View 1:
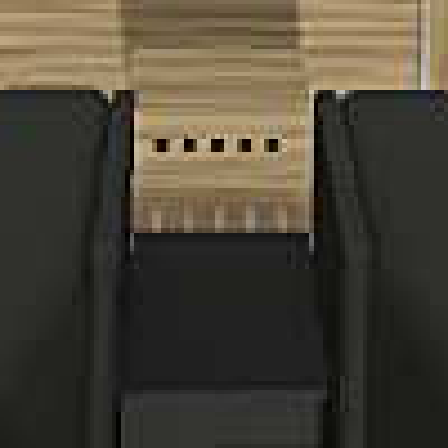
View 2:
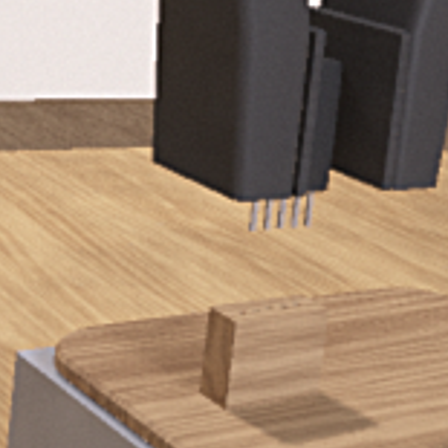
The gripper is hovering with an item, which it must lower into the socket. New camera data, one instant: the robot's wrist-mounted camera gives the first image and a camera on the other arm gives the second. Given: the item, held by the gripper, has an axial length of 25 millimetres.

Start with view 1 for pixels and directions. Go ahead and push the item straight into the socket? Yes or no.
Yes. It's lined up and straight, so slide it straight in.
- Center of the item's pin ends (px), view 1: [219, 214]
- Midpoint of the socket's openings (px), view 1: [217, 145]
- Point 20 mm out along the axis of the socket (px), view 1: [220, 268]
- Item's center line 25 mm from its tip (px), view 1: [222, 420]
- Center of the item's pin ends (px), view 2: [279, 228]
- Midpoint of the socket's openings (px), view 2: [269, 307]
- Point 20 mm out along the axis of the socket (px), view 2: [285, 176]
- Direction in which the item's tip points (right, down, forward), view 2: [-0.11, 0.99, 0.11]
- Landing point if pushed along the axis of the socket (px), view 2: [270, 307]
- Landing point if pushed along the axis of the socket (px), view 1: [217, 144]
